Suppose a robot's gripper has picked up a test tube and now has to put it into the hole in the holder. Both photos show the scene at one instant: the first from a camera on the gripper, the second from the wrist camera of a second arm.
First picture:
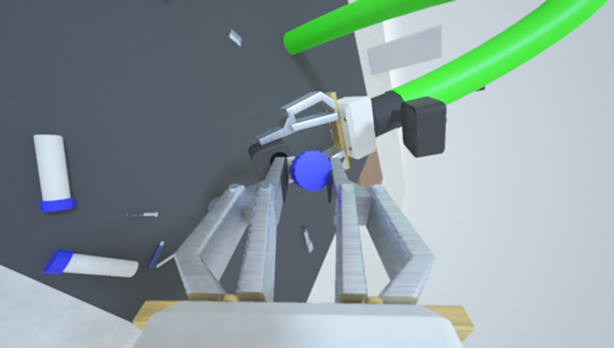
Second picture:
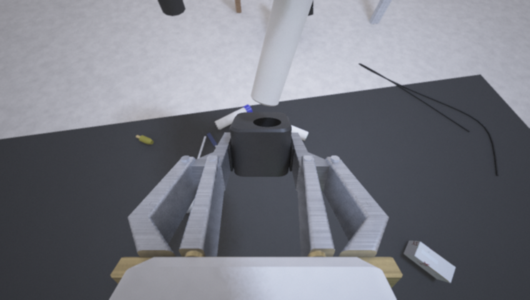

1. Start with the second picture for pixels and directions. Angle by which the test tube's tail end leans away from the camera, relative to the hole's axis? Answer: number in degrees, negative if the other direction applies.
-5
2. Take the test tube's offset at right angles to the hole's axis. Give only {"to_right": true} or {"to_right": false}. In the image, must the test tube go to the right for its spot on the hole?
{"to_right": true}
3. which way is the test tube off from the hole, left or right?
left
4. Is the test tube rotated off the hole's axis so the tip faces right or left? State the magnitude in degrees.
16° left
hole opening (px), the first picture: [279, 161]
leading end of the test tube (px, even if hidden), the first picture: [282, 167]
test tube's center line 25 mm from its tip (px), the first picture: [290, 168]
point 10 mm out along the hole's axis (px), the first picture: [282, 164]
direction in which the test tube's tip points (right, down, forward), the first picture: [-0.35, -0.05, 0.94]
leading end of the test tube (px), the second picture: [264, 100]
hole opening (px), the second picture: [267, 121]
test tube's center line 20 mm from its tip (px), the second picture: [273, 67]
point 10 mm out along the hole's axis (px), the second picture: [267, 106]
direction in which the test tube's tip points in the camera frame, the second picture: [-0.28, 0.80, 0.53]
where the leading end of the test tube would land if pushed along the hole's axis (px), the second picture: [264, 121]
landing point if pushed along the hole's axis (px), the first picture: [279, 163]
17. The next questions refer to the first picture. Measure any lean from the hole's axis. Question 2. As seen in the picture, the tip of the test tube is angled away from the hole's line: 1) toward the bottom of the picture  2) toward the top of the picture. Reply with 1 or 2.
1
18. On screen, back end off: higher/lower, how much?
Higher, 17°
